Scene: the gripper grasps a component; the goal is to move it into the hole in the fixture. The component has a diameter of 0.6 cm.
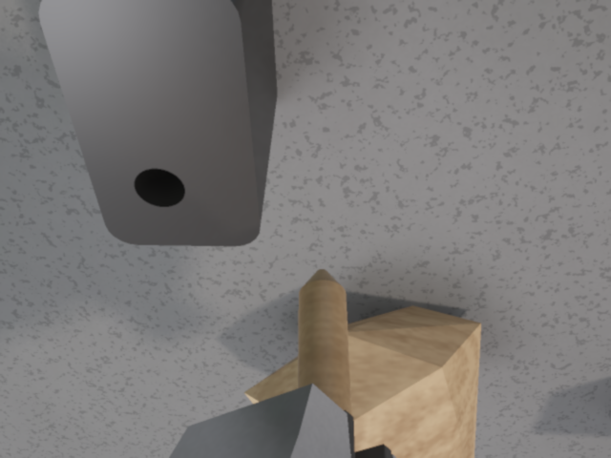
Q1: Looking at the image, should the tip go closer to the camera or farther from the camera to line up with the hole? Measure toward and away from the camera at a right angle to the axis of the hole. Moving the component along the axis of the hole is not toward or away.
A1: Closer

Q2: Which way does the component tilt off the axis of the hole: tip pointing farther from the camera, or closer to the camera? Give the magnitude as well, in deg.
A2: Closer, 3 degrees

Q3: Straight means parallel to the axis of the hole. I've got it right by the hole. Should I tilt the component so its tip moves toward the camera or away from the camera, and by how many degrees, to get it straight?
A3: Tip away from the camera, 3°

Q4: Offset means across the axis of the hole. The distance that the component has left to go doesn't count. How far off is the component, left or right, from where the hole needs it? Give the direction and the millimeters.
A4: 23.1 mm right

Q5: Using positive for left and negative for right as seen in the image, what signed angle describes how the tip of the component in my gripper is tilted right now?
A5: 3°

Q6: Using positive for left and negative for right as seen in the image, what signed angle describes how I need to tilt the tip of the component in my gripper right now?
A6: -3°

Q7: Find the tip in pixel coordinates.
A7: [321, 272]

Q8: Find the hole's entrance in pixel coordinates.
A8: [159, 188]

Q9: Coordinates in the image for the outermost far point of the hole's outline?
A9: [158, 206]

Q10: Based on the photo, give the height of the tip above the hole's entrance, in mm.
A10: 8.8 mm

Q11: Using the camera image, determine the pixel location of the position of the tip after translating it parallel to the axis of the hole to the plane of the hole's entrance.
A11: [323, 225]
